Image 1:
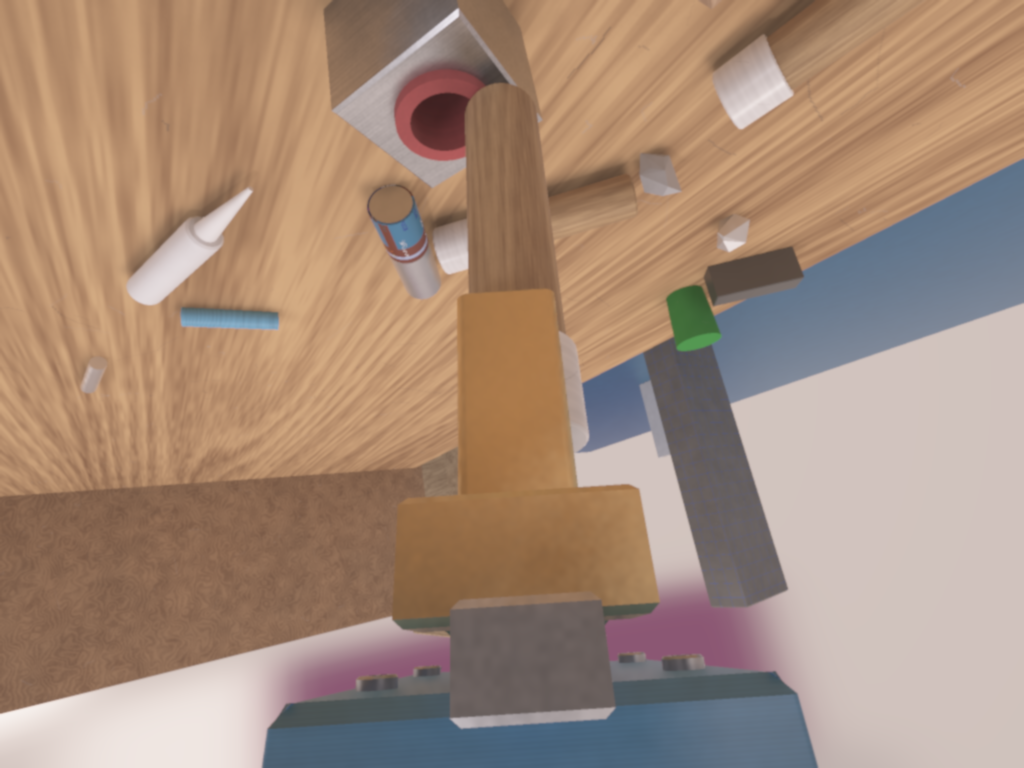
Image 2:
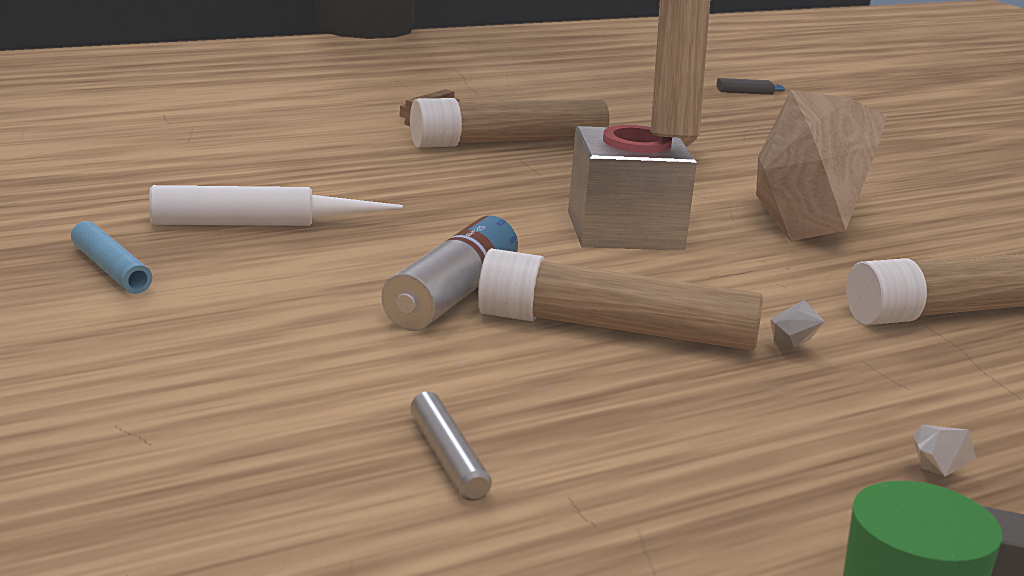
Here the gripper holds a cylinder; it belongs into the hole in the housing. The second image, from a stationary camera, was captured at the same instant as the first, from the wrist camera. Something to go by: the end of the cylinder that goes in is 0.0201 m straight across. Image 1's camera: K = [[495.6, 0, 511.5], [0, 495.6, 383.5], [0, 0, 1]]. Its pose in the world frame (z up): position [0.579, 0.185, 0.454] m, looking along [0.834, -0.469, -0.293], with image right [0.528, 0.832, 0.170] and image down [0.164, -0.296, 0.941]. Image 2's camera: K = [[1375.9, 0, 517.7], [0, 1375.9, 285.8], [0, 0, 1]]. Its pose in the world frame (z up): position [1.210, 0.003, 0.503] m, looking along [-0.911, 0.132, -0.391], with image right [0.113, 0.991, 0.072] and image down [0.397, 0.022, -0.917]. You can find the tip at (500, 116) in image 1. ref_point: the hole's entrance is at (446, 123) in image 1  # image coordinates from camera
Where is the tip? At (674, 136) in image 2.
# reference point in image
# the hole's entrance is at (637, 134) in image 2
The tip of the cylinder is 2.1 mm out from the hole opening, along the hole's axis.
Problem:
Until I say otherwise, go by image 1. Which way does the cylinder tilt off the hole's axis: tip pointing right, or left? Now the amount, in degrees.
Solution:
5° right
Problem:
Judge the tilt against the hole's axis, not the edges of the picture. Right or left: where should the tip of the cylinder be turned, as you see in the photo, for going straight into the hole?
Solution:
left
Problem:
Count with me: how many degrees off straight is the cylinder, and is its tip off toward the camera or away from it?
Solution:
11 degrees, away from the camera.
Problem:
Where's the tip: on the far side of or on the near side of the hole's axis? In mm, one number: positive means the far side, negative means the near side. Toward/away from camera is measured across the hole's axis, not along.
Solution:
-1
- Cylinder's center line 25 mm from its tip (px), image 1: (505, 178)
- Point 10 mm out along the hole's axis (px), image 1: (451, 152)
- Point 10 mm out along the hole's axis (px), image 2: (640, 111)
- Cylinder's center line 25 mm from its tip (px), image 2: (679, 74)
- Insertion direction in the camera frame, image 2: [-0.07, 0.92, 0.39]
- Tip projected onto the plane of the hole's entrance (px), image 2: (674, 140)
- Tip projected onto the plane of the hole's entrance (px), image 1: (499, 111)
